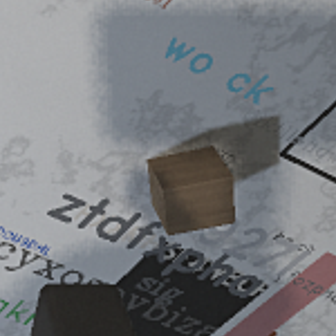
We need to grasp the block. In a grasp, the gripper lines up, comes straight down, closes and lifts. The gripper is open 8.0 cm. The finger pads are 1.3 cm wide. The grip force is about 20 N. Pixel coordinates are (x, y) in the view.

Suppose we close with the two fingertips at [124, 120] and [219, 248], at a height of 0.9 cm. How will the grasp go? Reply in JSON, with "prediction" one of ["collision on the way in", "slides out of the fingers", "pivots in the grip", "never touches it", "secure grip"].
{"prediction": "secure grip"}
